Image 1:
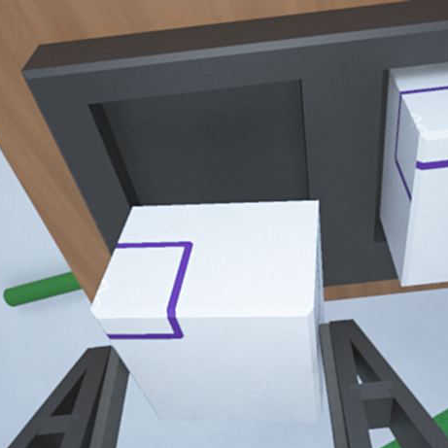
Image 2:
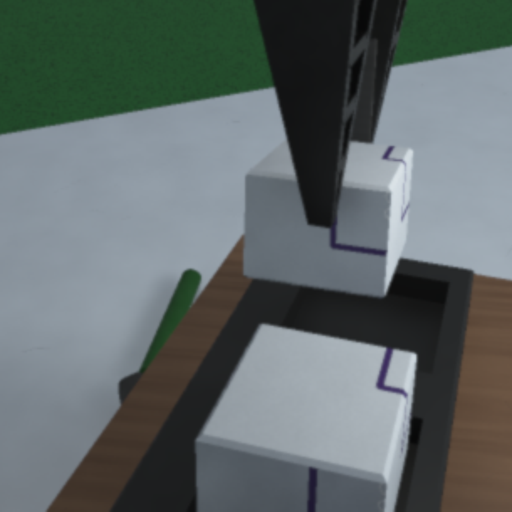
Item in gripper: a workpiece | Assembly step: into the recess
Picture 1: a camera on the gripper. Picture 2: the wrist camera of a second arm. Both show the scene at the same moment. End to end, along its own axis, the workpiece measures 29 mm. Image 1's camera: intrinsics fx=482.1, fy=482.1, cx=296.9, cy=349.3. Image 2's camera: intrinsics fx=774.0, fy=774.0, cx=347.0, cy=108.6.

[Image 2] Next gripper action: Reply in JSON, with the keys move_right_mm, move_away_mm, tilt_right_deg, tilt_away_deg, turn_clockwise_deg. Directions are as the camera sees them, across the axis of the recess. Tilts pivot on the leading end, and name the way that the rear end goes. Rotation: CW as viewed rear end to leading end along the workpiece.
{"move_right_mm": 11.2, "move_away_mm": 1.6, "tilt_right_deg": 0, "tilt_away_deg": -8, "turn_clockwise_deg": 0}
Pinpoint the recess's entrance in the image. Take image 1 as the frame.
(216, 187)
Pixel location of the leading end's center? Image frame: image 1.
(240, 269)
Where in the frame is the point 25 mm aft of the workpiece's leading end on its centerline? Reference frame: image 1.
(224, 359)
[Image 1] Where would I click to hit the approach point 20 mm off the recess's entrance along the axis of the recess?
(213, 242)
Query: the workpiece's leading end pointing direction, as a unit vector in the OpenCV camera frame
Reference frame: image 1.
[0.05, -0.80, 0.60]
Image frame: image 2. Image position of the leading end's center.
(329, 259)
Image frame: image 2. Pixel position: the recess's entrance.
(367, 310)
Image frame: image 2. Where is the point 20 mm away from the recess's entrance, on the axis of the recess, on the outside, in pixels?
(371, 249)
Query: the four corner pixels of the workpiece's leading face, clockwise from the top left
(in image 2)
(287, 228), (402, 244), (380, 297), (248, 277)
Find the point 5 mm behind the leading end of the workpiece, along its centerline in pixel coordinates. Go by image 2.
(330, 242)
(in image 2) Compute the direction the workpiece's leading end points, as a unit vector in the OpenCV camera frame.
[-0.05, 0.97, 0.24]
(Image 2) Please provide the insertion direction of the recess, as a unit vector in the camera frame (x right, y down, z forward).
[-0.05, 0.93, 0.36]
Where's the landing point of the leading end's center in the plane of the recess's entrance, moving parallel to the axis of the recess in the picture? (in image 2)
(327, 311)
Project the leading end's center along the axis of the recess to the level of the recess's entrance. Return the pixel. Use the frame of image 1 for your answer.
(240, 224)
